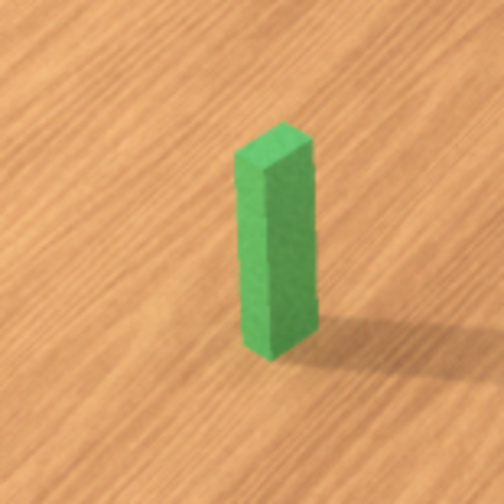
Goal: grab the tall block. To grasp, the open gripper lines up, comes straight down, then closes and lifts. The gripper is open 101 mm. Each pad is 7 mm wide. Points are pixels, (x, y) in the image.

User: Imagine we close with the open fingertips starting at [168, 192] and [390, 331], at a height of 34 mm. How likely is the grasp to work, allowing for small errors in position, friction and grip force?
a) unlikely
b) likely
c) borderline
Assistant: b
